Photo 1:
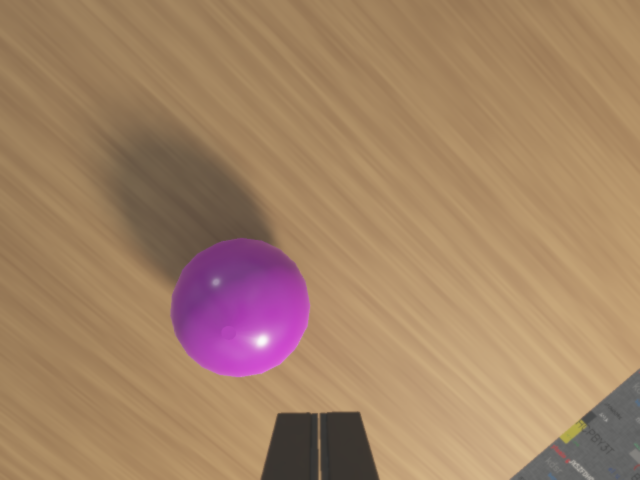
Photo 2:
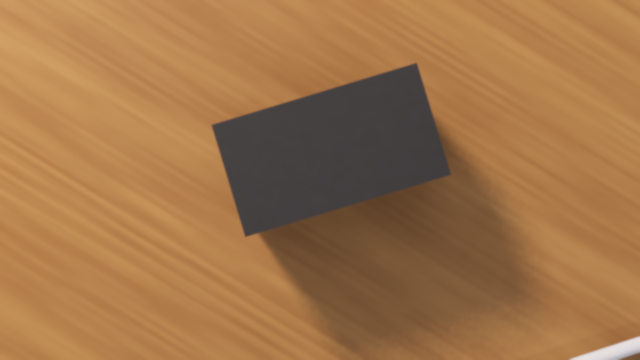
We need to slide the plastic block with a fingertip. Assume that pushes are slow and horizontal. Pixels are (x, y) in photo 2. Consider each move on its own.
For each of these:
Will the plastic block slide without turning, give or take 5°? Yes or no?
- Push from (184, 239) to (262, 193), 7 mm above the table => Yes
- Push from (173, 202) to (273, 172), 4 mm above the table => Yes
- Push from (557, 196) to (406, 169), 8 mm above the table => Yes
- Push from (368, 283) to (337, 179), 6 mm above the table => Yes
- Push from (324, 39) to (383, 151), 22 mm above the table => No
